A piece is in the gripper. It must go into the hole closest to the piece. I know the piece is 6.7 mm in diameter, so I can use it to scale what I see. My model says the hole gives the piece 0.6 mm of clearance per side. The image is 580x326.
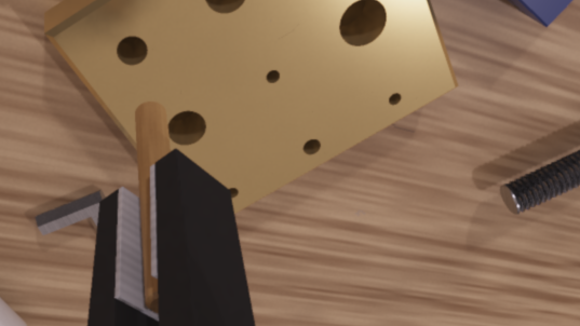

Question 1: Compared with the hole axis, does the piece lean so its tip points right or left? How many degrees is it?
right, 6 degrees

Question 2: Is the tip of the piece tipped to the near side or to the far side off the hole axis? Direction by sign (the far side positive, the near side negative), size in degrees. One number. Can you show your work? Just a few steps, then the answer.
If it were straight, the piece would be seen about 29° from end-on
It's seen about 39° from end-on
Its rear end leans 39 - 29 = 10° to the far side, so its tip points to the near side
Final answer: -10
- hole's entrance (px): (132, 50)
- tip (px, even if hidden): (150, 111)
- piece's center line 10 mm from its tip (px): (153, 142)
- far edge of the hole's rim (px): (135, 64)
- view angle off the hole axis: 24 degrees
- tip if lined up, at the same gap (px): (147, 110)
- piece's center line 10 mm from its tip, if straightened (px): (156, 135)
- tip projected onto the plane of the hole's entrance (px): (134, 51)
